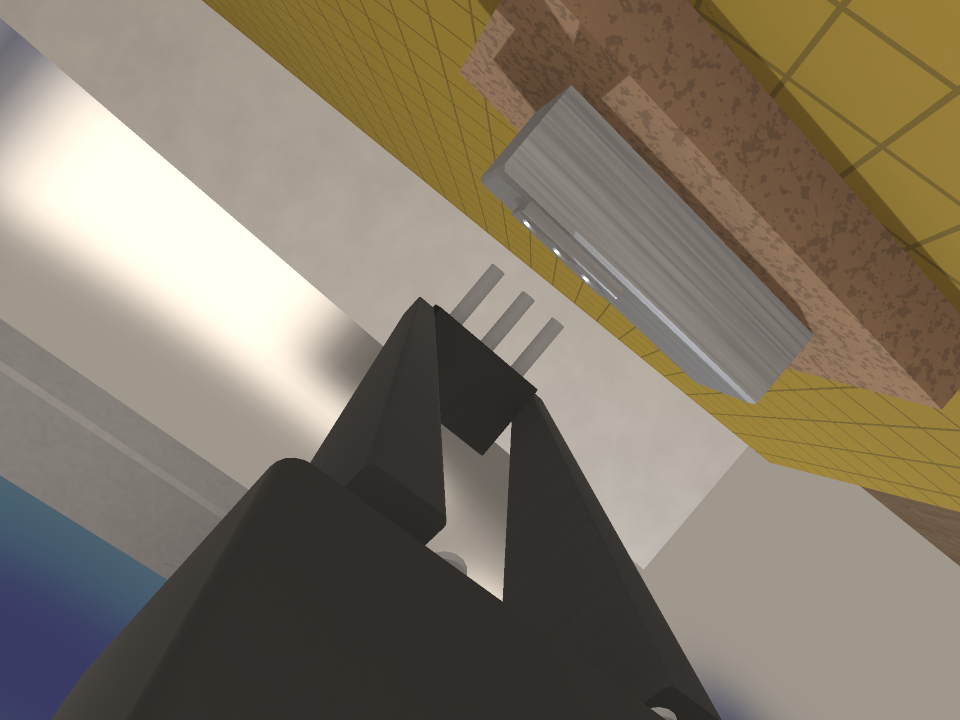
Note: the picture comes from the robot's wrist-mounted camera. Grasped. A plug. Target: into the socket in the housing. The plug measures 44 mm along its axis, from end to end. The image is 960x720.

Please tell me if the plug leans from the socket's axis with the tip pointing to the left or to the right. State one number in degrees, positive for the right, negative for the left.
0

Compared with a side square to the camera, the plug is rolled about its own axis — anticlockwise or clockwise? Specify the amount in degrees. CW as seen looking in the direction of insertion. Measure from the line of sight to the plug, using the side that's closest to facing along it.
Clockwise, 14°

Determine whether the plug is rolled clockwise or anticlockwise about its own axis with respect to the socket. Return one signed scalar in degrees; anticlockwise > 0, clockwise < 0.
0

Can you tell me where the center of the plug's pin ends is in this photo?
[528, 296]

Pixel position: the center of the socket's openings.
[563, 256]

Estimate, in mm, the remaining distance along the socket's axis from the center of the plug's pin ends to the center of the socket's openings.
15.3 mm

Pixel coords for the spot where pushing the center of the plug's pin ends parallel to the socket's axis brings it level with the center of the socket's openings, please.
[562, 255]
